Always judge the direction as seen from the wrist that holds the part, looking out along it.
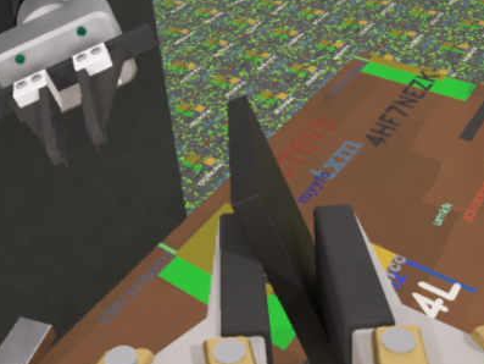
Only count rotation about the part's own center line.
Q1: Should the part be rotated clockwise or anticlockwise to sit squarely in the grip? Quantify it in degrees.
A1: 19.5 deg clockwise

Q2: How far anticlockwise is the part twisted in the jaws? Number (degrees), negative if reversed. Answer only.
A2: +19.5
